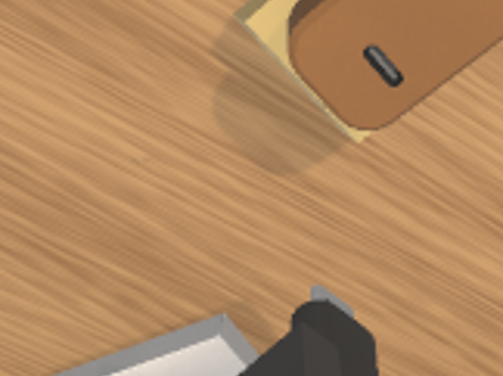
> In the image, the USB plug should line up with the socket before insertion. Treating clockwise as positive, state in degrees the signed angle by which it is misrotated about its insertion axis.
-5.7°
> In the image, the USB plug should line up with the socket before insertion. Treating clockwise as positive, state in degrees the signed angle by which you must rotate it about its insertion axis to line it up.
+5.7°
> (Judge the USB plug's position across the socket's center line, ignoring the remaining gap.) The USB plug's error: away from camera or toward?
Away from the camera.
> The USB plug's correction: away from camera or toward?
Toward the camera.
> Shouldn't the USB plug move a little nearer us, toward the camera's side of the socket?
Yes
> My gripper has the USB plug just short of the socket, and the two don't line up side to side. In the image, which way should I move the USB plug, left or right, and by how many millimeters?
Right, 12 mm
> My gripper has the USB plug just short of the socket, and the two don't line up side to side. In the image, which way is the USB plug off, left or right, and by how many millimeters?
Left, 12 mm
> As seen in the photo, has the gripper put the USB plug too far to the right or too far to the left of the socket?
It has put it too far to the left.
